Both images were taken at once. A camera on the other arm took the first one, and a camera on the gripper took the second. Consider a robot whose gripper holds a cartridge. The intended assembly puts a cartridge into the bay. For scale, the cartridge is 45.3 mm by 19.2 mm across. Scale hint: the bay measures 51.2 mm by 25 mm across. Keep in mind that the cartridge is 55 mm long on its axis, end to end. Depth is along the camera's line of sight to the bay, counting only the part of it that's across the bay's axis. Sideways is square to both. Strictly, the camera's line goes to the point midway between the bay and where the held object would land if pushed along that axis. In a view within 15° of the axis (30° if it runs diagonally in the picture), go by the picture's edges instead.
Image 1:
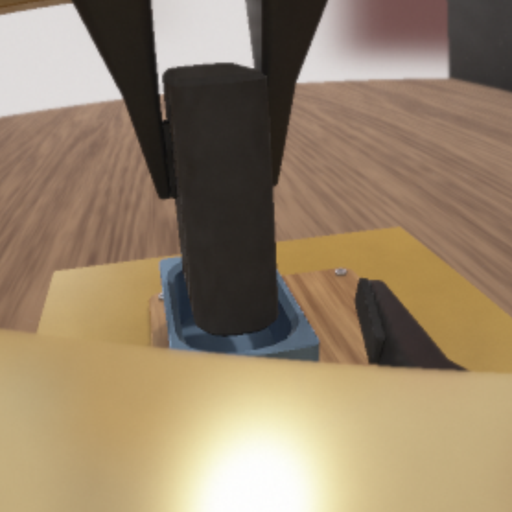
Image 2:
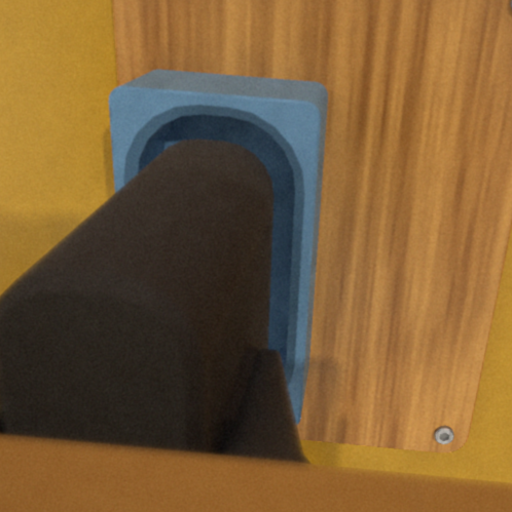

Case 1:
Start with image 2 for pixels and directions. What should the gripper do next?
It's lined up and straight, so push it straight in.
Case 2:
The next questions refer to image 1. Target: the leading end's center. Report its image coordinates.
(226, 292)
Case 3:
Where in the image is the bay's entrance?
(226, 294)
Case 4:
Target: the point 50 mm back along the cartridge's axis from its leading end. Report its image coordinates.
(209, 90)
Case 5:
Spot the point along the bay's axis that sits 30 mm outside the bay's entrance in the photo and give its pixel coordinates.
(216, 178)
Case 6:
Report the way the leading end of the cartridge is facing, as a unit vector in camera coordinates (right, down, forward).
[0.08, 0.91, 0.40]
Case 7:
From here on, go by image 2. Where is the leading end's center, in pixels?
(213, 278)
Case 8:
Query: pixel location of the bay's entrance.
(214, 277)
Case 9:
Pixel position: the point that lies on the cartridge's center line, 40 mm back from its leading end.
(146, 410)
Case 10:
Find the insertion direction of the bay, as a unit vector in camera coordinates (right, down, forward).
[0.07, -0.48, 0.88]
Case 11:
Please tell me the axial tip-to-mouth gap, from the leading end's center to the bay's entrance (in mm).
0.5 mm
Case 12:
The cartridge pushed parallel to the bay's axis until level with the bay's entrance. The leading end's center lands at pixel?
(214, 277)
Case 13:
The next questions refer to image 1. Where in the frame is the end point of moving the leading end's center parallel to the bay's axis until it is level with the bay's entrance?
(226, 294)
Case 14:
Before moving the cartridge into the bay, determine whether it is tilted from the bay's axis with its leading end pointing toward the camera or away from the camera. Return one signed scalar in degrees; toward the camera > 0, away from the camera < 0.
0
